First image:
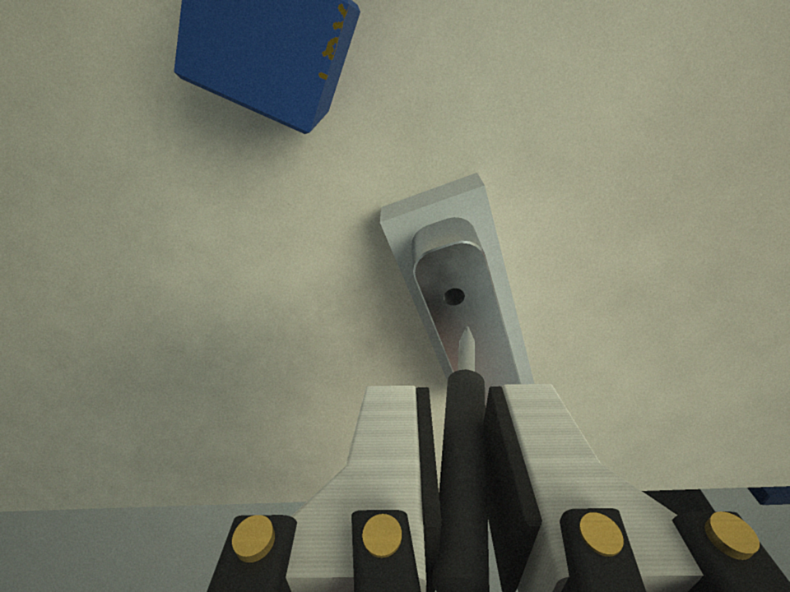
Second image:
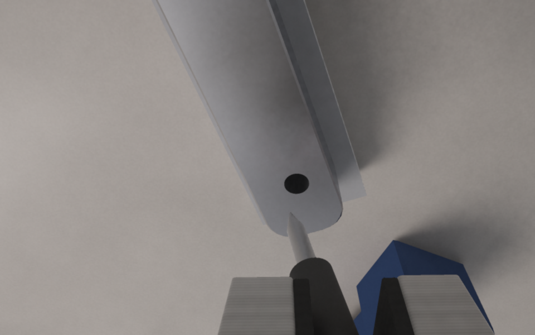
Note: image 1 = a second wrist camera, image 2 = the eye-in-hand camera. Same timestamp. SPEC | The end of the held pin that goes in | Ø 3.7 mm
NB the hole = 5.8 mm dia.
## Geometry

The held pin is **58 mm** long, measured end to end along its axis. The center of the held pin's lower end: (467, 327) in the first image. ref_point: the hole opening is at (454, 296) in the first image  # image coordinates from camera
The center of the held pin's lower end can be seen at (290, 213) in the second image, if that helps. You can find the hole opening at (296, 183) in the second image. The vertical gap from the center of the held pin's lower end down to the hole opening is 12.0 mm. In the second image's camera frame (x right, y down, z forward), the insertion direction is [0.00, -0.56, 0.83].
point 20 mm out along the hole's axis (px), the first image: (464, 344)
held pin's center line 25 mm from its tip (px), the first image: (465, 408)
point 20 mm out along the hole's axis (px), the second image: (301, 243)
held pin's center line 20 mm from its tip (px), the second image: (313, 281)
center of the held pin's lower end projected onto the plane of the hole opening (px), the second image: (288, 180)
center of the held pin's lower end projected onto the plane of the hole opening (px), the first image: (460, 300)
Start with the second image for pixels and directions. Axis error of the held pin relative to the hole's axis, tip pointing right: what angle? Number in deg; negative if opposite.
-9.6
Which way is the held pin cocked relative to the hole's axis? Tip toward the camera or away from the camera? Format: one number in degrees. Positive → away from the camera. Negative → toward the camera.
+1.9
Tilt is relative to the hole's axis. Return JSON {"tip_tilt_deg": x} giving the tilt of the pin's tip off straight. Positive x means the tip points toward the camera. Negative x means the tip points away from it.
{"tip_tilt_deg": -1.9}
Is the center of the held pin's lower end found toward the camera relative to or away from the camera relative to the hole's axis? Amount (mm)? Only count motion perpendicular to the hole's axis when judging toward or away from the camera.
1.2 mm toward
